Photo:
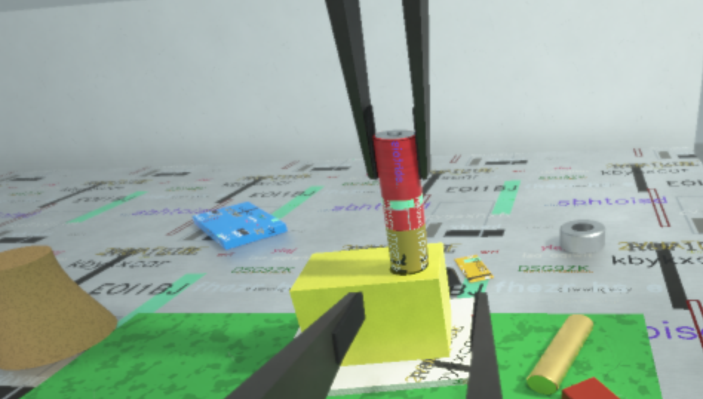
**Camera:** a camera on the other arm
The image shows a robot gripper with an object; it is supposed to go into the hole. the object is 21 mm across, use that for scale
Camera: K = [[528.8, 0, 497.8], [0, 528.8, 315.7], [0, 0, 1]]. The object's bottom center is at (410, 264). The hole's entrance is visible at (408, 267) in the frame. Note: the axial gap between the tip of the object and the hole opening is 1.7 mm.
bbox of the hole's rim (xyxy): [389, 258, 428, 275]
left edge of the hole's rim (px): (389, 269)
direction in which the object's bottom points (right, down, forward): [0.02, 0.85, 0.53]
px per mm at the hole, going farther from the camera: 0.7
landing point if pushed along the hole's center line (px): (410, 267)
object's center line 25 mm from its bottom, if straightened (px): (402, 221)
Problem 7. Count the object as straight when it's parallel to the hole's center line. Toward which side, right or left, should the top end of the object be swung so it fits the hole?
left
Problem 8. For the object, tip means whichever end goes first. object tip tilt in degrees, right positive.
-3
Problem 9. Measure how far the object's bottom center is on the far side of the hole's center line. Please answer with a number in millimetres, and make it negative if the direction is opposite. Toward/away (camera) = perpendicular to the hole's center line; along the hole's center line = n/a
-1
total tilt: 3°
